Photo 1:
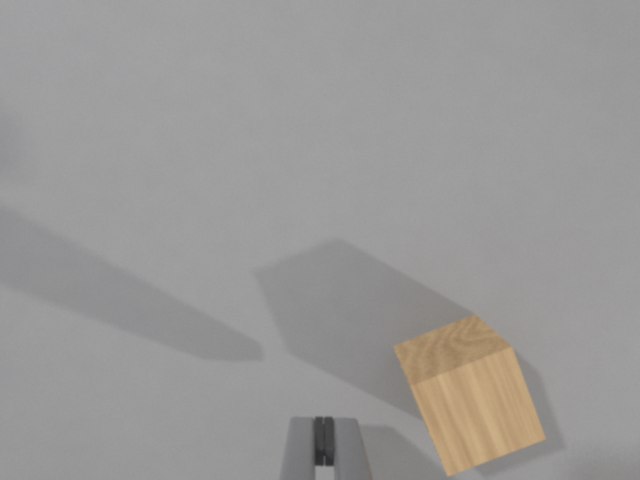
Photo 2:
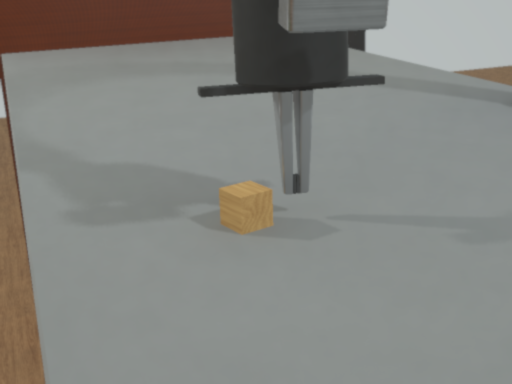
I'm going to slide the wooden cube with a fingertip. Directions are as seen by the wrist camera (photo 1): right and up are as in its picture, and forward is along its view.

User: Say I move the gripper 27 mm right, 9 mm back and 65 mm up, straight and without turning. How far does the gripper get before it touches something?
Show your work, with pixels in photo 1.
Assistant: Path of the gripper's tip: (323, 424) to (427, 186)
Height above the table: 17 mm to 17 mm
Nothing is in the way.
Answer: All the way
